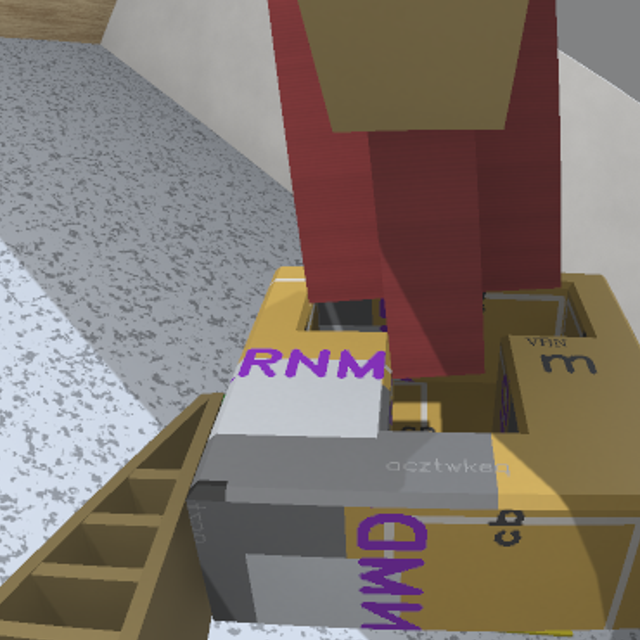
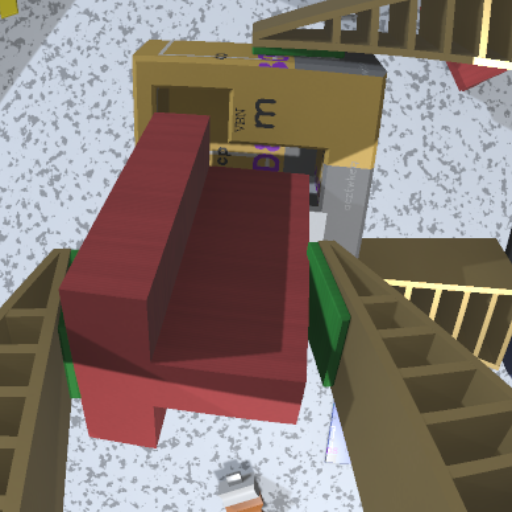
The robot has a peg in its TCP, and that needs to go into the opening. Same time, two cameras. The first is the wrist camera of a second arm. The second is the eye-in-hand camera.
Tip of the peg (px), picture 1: [435, 310]
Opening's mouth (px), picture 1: [448, 340]
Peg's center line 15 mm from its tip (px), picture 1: [428, 212]
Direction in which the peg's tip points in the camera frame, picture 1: [0.09, 0.85, 0.52]
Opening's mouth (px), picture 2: [239, 173]
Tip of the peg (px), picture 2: [231, 187]
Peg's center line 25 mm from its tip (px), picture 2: [218, 244]
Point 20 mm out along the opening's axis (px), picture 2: [233, 209]
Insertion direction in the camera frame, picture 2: [0.17, -0.51, 0.84]
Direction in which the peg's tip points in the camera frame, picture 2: [0.21, -0.59, 0.78]
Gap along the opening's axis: 4 mm
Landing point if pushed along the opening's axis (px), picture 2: [232, 180]
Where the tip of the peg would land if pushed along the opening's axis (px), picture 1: [434, 335]
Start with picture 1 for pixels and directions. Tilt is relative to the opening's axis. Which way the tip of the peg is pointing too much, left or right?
It points too much to the right.
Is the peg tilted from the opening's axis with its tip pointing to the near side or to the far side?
Near side
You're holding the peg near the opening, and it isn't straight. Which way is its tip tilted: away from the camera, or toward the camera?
toward
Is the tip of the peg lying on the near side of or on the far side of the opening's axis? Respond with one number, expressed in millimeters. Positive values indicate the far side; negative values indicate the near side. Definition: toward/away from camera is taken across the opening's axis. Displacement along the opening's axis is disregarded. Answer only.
2
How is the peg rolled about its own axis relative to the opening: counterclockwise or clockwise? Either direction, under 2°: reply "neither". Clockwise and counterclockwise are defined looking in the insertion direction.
neither
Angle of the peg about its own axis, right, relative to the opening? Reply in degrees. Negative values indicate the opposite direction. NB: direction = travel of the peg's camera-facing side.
0
